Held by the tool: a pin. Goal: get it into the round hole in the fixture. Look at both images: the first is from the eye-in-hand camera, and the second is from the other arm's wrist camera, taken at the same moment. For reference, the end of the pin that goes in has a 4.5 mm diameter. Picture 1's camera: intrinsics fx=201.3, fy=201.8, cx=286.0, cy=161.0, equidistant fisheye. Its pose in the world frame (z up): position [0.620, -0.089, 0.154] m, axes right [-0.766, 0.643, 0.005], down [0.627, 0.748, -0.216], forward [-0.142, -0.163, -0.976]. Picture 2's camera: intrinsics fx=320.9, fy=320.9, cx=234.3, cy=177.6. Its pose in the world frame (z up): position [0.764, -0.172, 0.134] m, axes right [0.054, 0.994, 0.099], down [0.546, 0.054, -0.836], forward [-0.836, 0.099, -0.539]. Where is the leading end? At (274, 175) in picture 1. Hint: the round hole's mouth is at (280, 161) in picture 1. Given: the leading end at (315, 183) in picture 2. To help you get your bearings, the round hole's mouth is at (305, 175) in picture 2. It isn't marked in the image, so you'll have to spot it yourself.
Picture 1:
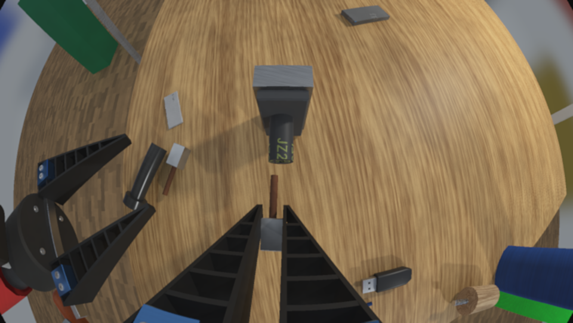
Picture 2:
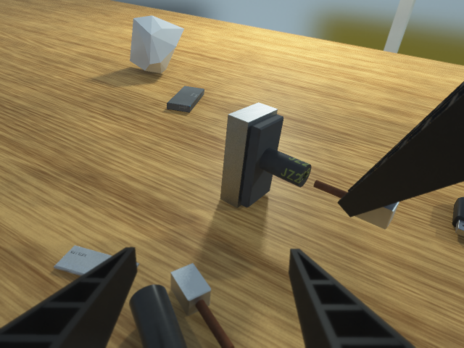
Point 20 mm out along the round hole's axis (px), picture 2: (336, 189)
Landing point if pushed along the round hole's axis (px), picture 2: (302, 177)

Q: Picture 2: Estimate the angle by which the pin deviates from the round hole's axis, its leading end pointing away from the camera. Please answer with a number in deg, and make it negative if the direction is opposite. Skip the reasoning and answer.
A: 2

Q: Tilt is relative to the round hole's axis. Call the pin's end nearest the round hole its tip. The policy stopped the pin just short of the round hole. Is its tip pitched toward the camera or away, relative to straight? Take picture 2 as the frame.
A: Its tip is pitched away from the camera.

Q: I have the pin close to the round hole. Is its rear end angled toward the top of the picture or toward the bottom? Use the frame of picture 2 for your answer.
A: Top
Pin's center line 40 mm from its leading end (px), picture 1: (271, 243)
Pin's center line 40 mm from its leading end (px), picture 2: (386, 212)
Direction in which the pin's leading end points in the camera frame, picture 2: [-0.78, -0.37, 0.51]

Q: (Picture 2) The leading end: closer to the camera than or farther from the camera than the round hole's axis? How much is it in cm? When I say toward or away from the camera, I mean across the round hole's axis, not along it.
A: Closer, 0.32 cm

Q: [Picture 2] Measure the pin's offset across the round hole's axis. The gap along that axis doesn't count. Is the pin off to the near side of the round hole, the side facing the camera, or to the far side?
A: near
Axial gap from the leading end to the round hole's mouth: 0.84 cm
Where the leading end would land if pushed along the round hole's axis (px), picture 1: (274, 161)
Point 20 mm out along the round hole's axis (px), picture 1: (280, 195)
